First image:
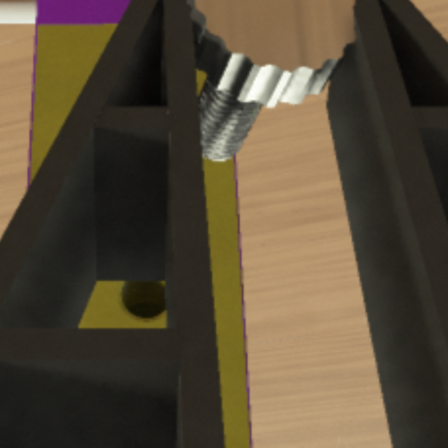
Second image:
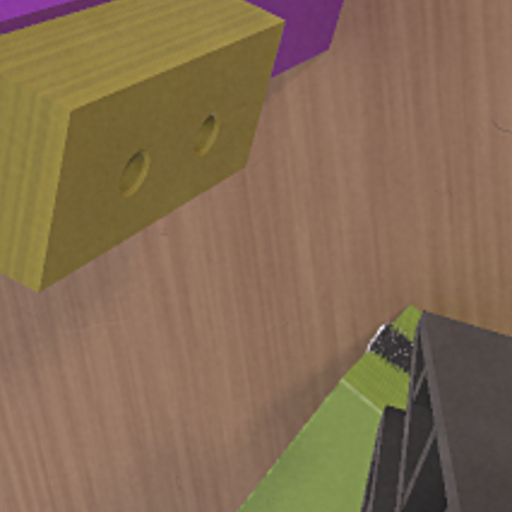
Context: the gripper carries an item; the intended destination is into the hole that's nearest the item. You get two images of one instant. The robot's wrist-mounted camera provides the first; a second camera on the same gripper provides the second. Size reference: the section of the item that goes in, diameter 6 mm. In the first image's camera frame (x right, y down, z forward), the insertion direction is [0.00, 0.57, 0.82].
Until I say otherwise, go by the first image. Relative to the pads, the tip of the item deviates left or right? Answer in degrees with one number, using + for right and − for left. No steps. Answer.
-10
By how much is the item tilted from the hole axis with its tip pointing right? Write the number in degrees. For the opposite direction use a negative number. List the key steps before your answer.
Tip at (214, 134)
20 mm back along its center line: (267, 19)
If it were straight, that would be at (227, 24)
The difference has a component of 40.1 px right
At about 11.81 px/mm, that's 40.1 / 11.81 = 3.4 mm
Its rear end leans asin(3.4 / 20) = 10° that way, so its tip points left
Answer: -10
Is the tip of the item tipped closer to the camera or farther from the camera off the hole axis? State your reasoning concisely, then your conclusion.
Tip at (214, 134)
20 mm back along its center line: (267, 19)
If it were straight, that would be at (227, 24)
The difference has a component of 10.1 px farther from the camera
At about 9.85 px/mm, that's 10.1 / 9.85 = 1.0 mm
Its rear end leans asin(1.0 / 20) = 3° that way, so its tip points closer to the camera
Answer: Closer
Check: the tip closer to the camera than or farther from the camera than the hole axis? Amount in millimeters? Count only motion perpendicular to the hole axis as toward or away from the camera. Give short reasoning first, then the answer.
The first image: tip at (214, 134), hole at (146, 292)
The second image: tip at (376, 334), hole at (134, 173)
Let g be the gap along the axis, d the offset away from the first image's camera, and s the offset to the right in the first image
s ≈ 6.1 mm
In the first image it looks 15.2 mm out along the axis: 0.35 g + 0.94 d - 0.05 s = 15.2
In the second image it looks 39.3 mm out along the axis: 0.92 g + 0.36 d + 0.17 s = 39.3
Solving: g = 41.1 mm, d = 1.2 mm
Answer: Farther, 1.2 mm
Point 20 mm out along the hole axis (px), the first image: (148, 228)
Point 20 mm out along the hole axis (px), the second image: (255, 234)
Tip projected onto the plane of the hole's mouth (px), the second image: (129, 209)
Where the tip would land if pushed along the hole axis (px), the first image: (195, 287)
